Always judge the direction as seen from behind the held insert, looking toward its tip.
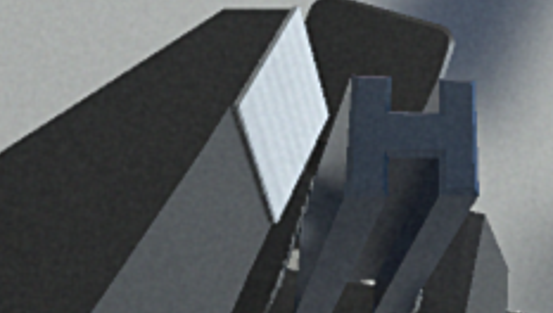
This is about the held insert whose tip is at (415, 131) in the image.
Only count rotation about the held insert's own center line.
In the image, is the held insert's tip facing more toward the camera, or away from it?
Toward
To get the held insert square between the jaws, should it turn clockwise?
No
